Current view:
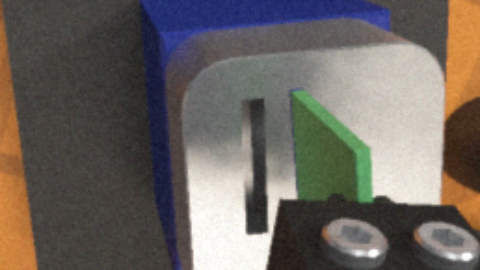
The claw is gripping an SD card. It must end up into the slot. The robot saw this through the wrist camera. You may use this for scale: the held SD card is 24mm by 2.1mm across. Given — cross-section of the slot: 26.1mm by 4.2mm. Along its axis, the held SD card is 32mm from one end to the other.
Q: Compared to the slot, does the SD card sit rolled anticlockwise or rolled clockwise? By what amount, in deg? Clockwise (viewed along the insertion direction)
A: Anticlockwise, 3°

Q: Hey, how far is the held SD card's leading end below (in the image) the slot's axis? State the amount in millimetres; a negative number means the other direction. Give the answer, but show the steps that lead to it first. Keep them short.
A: Leading end at [299, 157], slot at [254, 168]
Gap along the axis ≈ 9.1 mm
Pushed straight in, it lands at [286, 141]
Its miss has a component of 27.5 px toward the top of the picture
Scale that way ≈ 5.28 px/mm
Offset = 27.5 / 5.28 = 5.2 mm
So: -5.2

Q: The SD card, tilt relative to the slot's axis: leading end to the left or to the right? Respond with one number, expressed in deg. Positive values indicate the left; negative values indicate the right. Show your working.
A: Leading end at [299, 157]
10 mm back along its center line: [317, 178]
If it were straight, that would be at [317, 178]
The difference has a component of 0.0 px to the right
At about 6.35 px/mm, that's 0.0 / 6.35 = 0.0 mm
Its back end leans asin(0.0 / 10) = 0° that way
So: 0

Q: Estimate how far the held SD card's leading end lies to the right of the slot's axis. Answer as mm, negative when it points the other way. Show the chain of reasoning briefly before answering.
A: Leading end at [299, 157], slot at [254, 168]
Gap along the axis ≈ 9.1 mm
Pushed straight in, it lands at [286, 141]
Its miss has a component of 29.3 px to the right
Scale that way ≈ 5.51 px/mm
Offset = 29.3 / 5.51 = 5.3 mm
So: 5.3

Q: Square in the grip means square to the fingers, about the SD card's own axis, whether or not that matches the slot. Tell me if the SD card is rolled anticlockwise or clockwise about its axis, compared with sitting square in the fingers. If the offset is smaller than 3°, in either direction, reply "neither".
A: Anticlockwise

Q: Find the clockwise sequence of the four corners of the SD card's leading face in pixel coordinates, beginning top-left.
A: [288, 89], [301, 87], [310, 221], [298, 223]

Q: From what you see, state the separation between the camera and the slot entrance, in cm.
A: 14.5 cm

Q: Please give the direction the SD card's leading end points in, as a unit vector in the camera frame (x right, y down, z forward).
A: [-0.03, -0.31, 0.95]

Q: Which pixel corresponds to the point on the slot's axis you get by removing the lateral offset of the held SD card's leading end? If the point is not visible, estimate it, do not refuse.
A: [266, 186]
